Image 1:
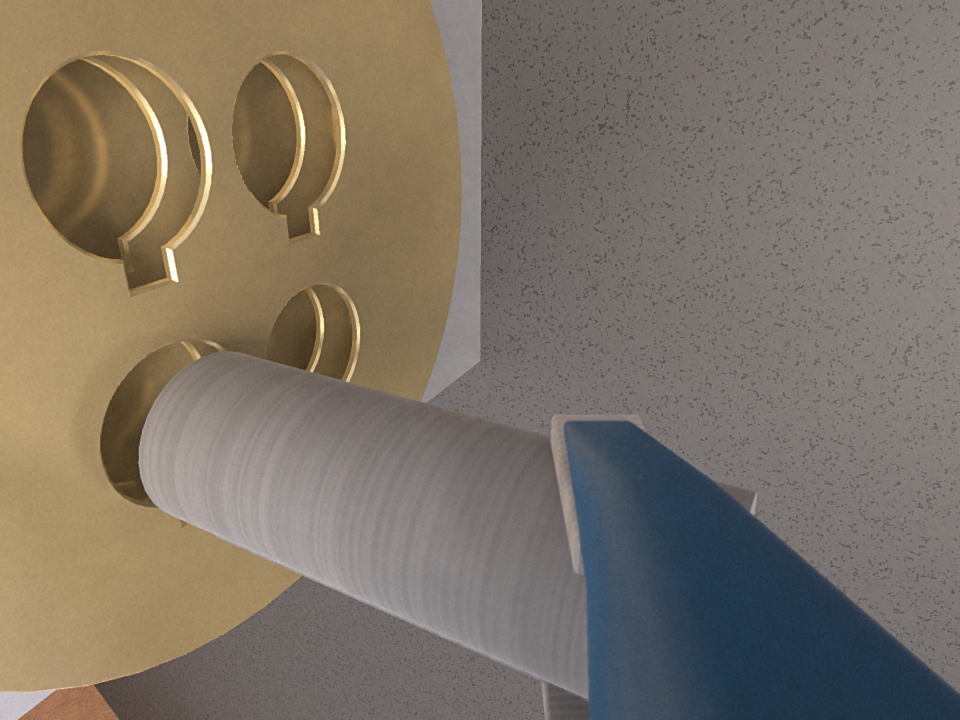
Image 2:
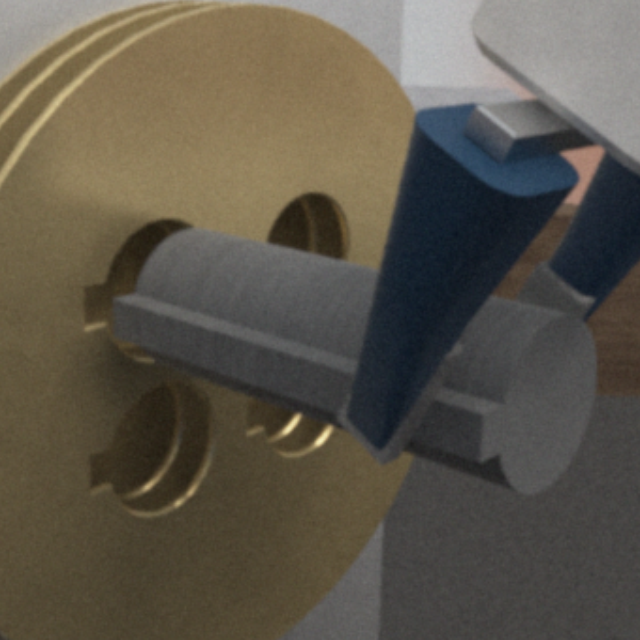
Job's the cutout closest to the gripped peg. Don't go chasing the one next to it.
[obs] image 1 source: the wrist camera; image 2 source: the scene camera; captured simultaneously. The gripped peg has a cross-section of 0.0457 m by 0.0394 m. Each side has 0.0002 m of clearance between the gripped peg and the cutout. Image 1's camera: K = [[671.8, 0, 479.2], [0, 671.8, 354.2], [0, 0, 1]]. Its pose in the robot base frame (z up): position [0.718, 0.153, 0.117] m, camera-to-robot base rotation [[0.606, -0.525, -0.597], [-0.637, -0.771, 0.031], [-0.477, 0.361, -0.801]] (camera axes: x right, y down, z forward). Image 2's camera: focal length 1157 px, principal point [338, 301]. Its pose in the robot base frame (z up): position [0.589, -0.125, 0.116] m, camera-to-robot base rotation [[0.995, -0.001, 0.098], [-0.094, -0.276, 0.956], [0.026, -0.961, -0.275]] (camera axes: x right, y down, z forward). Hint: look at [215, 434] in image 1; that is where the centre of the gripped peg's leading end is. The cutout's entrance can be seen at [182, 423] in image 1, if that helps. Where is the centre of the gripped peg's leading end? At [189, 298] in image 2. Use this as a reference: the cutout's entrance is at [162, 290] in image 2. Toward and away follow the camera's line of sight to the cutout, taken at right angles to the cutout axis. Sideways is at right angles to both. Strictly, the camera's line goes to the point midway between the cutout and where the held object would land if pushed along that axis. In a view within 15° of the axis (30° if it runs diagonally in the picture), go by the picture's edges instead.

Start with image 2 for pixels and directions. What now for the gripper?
It's lined up and straight, so slide it straight in.

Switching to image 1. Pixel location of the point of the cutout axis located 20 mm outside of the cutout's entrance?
[243, 444]

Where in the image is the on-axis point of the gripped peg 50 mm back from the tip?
[393, 496]

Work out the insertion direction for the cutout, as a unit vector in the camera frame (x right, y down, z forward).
[-0.88, -0.20, 0.43]

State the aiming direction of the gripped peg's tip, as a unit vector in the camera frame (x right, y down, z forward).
[-0.88, -0.20, 0.43]

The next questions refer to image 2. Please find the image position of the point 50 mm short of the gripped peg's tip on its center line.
[325, 338]

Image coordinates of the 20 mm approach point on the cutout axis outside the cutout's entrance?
[210, 305]

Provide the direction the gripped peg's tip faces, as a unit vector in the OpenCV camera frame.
[-0.75, -0.20, 0.63]

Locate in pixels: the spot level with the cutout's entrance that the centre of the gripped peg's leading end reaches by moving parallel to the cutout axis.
[162, 290]

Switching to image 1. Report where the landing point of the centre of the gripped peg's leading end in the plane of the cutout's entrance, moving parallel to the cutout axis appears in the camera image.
[182, 422]
